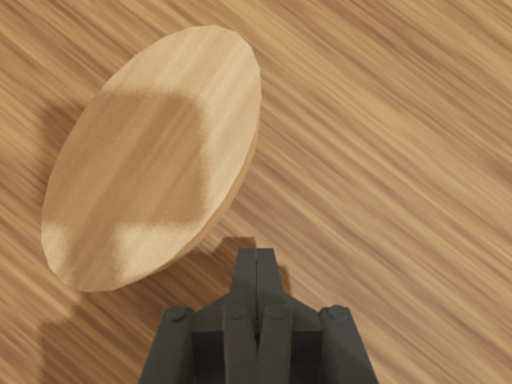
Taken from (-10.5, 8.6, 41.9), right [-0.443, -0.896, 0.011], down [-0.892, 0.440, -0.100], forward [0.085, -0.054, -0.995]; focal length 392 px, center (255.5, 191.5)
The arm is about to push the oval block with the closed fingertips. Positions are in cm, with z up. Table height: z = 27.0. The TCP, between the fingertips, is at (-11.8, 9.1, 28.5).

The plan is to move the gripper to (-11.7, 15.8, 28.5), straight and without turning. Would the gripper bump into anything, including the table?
No.
